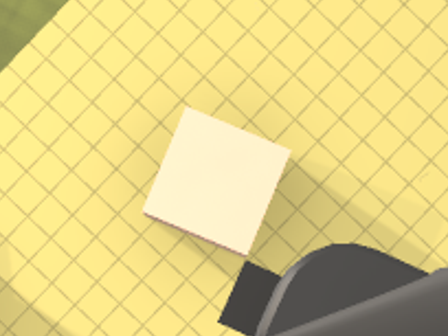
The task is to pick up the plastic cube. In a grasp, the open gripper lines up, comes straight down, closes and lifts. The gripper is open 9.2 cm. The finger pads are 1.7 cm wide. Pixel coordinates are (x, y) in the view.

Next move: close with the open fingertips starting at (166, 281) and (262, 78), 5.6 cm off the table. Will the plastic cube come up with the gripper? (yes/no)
no
